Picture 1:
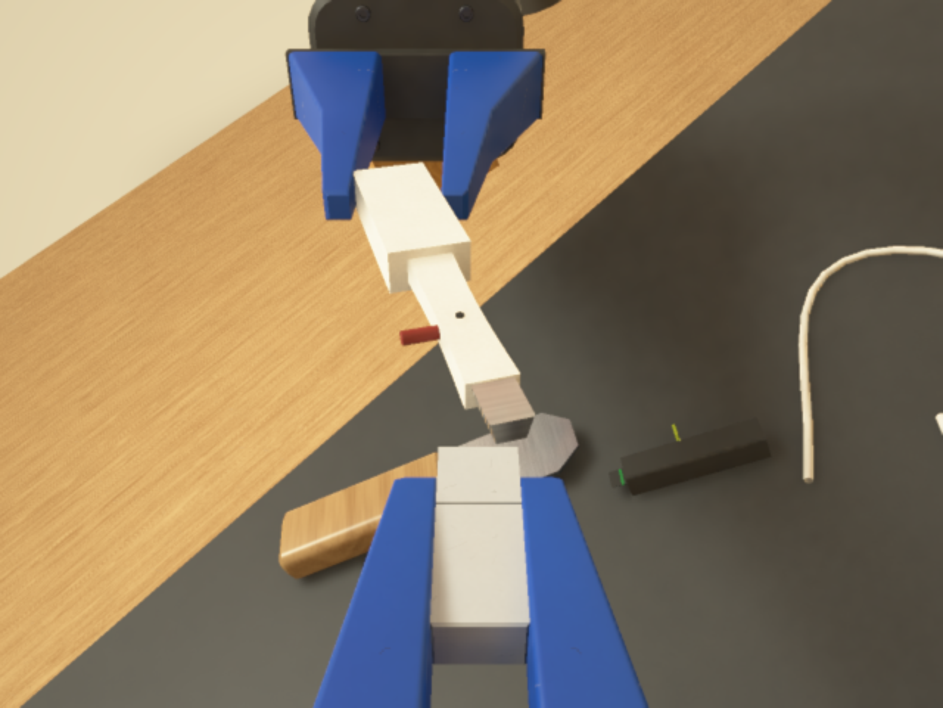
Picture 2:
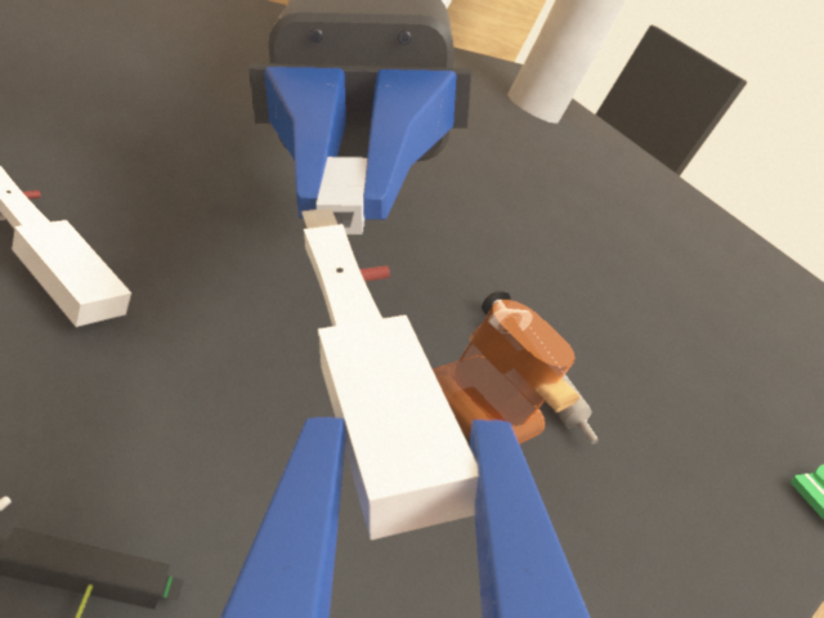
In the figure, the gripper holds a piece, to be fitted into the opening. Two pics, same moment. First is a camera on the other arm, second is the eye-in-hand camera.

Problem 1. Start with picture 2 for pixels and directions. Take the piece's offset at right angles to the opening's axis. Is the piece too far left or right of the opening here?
left
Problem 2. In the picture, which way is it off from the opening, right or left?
left
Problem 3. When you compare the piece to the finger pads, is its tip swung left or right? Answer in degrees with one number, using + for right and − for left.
-17
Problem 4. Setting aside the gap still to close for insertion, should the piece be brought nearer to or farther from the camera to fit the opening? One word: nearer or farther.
farther
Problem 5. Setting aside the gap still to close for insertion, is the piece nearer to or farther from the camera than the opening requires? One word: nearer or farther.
nearer
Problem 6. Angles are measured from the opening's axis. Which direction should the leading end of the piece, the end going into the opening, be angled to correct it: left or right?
right
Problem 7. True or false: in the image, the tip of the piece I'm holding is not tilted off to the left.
False
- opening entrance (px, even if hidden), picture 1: x=478, y=467
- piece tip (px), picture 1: x=512, y=431
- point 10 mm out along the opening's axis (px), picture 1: x=477, y=426
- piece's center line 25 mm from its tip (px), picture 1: x=469, y=345
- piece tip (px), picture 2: x=316, y=217
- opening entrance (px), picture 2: x=339, y=219
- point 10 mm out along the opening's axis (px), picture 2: x=336, y=237
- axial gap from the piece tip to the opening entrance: 5.1 mm
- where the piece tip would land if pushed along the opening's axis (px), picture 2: x=318, y=208
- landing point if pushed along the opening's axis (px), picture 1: x=513, y=452
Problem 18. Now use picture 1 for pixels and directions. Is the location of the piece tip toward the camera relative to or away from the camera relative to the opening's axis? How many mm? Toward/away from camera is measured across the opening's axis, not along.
3.2 mm toward
